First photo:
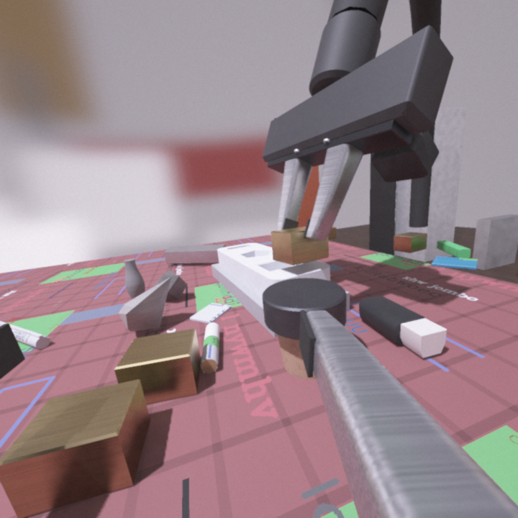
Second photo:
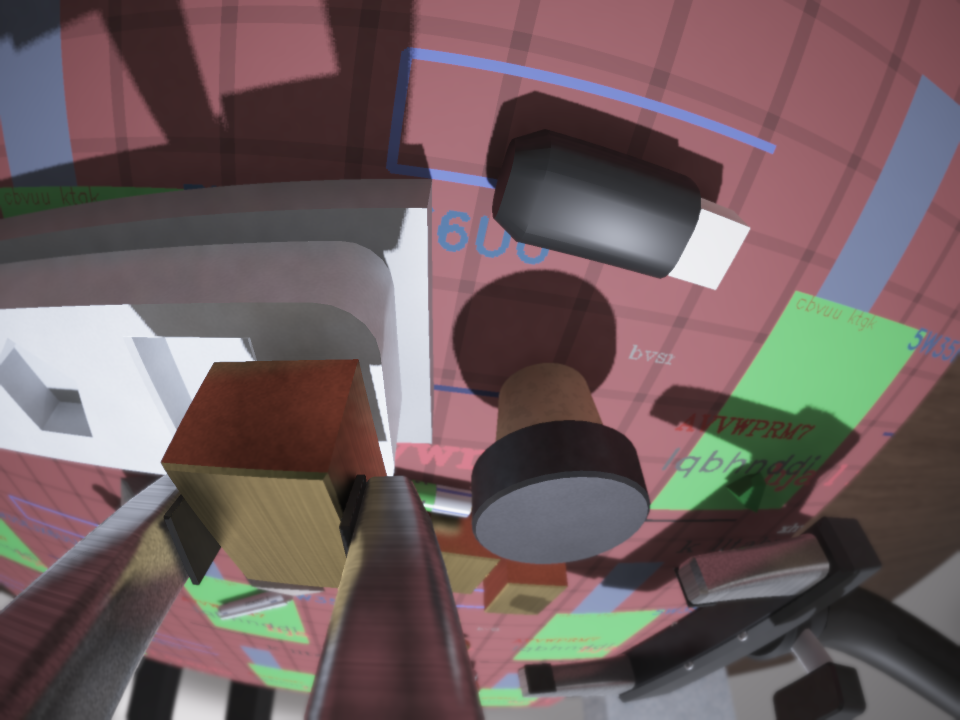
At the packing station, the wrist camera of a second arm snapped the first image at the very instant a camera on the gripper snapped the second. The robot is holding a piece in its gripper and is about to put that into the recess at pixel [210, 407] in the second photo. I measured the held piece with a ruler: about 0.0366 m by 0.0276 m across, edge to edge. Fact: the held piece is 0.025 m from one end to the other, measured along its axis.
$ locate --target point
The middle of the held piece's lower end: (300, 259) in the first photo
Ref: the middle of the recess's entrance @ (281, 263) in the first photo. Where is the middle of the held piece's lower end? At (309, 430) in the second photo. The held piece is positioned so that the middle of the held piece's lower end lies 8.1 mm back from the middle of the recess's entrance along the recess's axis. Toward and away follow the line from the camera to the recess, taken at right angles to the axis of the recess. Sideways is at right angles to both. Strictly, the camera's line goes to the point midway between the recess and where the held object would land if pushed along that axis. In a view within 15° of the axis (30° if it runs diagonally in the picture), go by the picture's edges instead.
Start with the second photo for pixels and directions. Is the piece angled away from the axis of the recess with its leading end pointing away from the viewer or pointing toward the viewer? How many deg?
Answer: Away, 1°
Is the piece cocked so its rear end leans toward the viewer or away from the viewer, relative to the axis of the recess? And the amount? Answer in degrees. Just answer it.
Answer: Toward, 1°
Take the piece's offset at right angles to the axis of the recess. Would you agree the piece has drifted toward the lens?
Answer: Yes
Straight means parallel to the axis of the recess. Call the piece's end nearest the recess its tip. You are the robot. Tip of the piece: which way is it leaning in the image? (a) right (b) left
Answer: a
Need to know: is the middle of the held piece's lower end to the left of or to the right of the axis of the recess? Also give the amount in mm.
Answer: Right, 21.3 mm
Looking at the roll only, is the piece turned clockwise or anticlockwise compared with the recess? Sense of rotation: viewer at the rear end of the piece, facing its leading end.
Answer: Anticlockwise
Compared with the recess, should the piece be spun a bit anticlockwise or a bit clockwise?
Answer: clockwise
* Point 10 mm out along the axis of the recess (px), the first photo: (280, 252)
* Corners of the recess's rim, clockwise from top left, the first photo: (256, 264), (290, 256), (307, 262), (270, 270)
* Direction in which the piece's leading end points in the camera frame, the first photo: [0.08, 0.98, 0.21]
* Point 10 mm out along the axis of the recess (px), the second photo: (195, 441)
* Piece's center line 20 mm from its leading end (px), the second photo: (283, 516)
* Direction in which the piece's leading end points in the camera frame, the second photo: [0.00, -0.64, 0.77]
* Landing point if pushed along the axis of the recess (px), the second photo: (317, 400)
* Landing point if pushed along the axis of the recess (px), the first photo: (300, 268)
